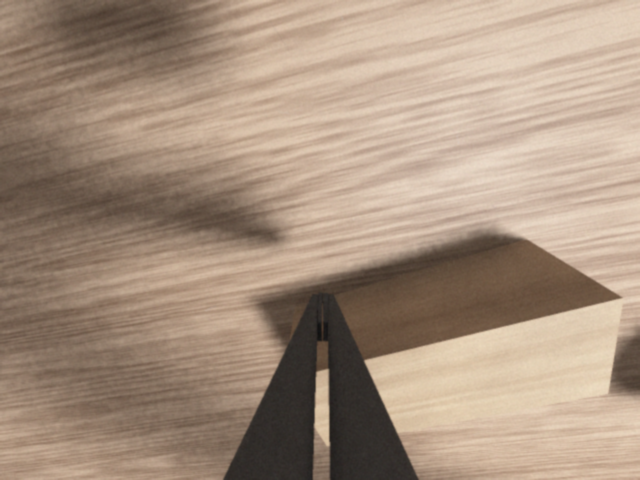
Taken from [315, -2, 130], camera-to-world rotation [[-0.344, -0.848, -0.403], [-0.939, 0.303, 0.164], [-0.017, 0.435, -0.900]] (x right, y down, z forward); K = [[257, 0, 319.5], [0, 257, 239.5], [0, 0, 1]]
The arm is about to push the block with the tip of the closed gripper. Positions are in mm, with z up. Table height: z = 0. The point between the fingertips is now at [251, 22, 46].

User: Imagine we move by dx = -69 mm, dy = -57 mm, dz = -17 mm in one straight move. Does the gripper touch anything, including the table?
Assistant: Yes.

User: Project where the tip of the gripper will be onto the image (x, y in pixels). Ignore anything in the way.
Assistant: [465, 348]
